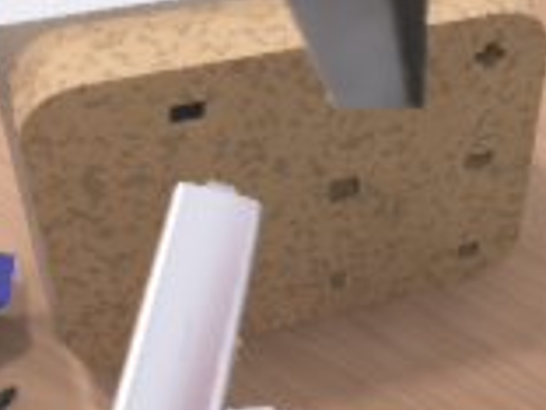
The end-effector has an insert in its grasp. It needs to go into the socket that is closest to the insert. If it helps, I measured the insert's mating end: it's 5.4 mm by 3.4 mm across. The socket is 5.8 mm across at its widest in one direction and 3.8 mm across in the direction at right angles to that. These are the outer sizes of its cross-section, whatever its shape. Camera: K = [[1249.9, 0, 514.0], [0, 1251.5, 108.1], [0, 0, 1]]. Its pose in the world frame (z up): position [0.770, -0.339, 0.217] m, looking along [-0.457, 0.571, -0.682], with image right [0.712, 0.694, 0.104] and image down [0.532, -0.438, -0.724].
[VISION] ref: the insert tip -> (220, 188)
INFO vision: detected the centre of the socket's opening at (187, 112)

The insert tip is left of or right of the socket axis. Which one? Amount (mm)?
1.5 mm right
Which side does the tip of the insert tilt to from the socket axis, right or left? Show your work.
Tip at (220, 188)
30 mm back along its center line: (184, 339)
If it were straight, that would be at (268, 342)
The difference has a component of 79.4 px left
At about 7.6 px/mm, that's 79.4 / 7.6 = 10.4 mm
Its back end leans asin(10.4 / 30) = 20° that way, so its tip points right
Answer: Right
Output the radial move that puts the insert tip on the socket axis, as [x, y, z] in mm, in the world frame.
[-0.5, -1.1, -2.2]
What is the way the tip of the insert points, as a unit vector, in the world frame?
[-0.70, 0.71, -0.08]
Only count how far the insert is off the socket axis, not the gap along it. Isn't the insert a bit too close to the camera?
Yes
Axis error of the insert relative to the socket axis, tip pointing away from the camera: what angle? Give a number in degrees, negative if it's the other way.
8
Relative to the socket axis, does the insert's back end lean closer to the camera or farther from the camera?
Closer
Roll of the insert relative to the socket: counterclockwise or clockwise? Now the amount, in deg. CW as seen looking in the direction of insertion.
Unclear from this view: probably between 20° clockwise and 15° counterclockwise. A closer look or another angle would help.
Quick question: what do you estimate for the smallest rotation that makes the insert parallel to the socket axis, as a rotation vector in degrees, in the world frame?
[2, 4, 21]
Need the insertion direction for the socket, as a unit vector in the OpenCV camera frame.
[-0.37, -0.66, 0.65]
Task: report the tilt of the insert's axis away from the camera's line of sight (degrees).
44
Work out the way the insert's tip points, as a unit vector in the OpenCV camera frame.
[-0.02, -0.63, 0.78]
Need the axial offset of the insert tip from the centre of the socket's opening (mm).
20.4
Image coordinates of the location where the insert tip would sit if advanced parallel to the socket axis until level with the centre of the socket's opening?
(193, 100)
